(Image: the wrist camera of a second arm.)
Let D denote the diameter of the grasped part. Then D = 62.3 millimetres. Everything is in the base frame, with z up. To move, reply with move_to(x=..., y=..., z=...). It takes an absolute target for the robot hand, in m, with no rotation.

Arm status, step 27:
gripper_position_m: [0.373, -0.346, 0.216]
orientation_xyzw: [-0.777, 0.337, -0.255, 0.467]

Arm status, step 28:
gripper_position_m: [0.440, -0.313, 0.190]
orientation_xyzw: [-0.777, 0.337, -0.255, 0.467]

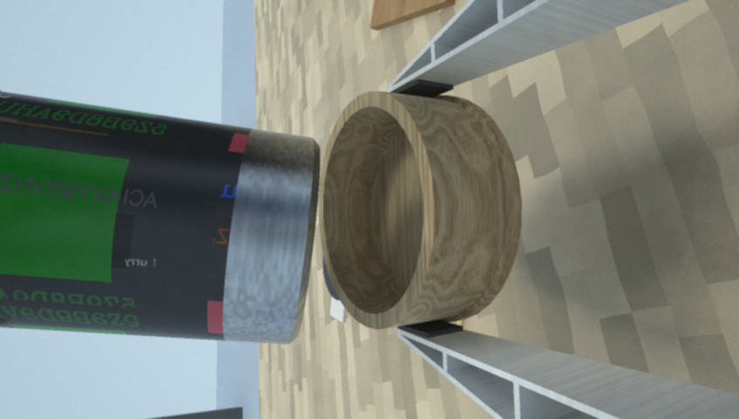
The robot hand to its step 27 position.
move_to(x=0.373, y=-0.346, z=0.216)

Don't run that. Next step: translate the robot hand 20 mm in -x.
move_to(x=0.420, y=-0.313, z=0.190)
